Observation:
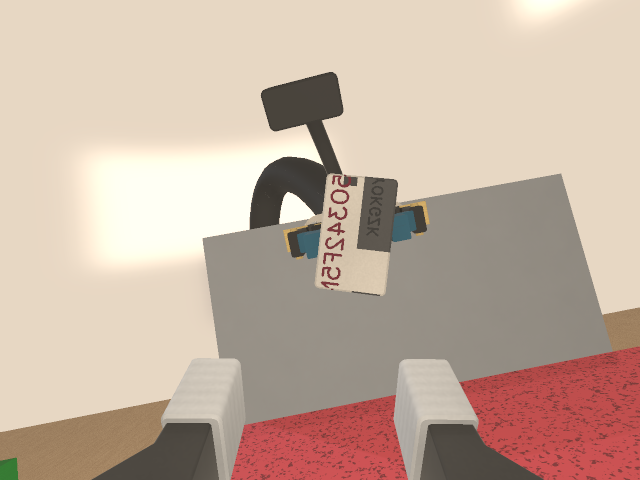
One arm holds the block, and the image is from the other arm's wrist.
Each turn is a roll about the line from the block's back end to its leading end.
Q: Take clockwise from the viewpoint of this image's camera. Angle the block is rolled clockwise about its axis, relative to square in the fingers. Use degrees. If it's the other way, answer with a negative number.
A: +18
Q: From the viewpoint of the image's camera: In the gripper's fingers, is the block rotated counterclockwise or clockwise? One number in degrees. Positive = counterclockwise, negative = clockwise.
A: -18
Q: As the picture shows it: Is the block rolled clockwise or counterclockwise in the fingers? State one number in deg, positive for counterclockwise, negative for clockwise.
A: -18
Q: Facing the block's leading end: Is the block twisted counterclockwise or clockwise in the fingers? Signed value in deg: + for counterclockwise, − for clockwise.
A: -18
